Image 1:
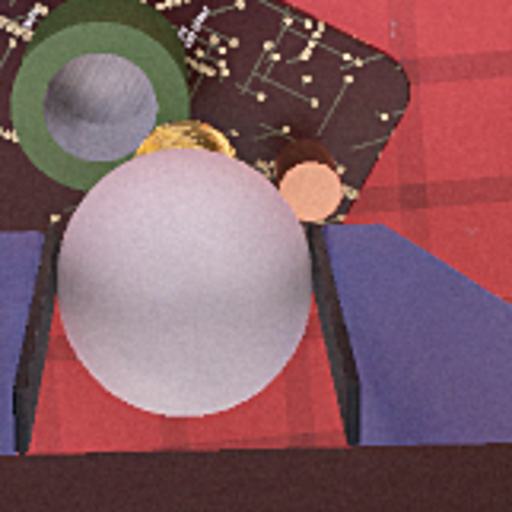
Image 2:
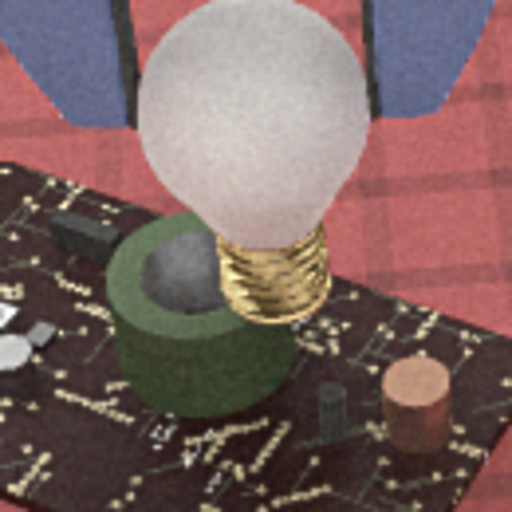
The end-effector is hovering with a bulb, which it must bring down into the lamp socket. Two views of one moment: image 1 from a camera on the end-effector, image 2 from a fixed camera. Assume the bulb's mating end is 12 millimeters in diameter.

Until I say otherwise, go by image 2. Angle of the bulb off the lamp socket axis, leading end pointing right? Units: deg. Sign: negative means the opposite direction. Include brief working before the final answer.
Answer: Leading end at (277, 288)
30 mm back along its center line: (250, 84)
If it were straight, that would be at (254, 82)
The difference has a component of 4.5 px left
At about 9.85 px/mm, that's 4.5 / 9.85 = 0.5 mm
Its back end leans asin(0.5 / 30) = 1° that way, so its leading end points right
=> 1
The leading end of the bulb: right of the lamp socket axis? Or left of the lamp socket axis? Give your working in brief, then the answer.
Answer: Leading end at (277, 288), lamp socket at (196, 272)
Gap along the axis ≈ 3.2 mm
Pushed straight in, it lands at (280, 308)
Its miss has a component of 78.2 px right
Scale that way ≈ 9.01 px/mm
Offset = 78.2 / 9.01 = 8.7 mm
=> right
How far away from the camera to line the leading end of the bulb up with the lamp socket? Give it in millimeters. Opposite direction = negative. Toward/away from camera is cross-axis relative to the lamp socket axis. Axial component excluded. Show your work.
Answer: Image 2: leading end at (277, 288), lamp socket at (196, 272)
Image 1: leading end at (185, 167), lamp socket at (99, 107)
Let g be the gap along the axis, d the offset away from image 2's camera, and s the offset to the right in image 2
s ≈ 8.7 mm
In image 2 it looks -3.0 mm out along the axis: 0.71 g + 0.7 d - 0.02 s = -3.0
In image 1 it looks 5.2 mm out along the axis: 0.34 g - 0.9 d - 0.29 s = 5.2
Solving: g = 3.3 mm, d = -7.3 mm
=> 7.3
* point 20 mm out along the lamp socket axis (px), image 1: (89, 176)
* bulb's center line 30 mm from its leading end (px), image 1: (184, 297)
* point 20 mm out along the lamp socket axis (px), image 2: (177, 141)
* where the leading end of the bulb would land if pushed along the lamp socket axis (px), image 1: (185, 156)
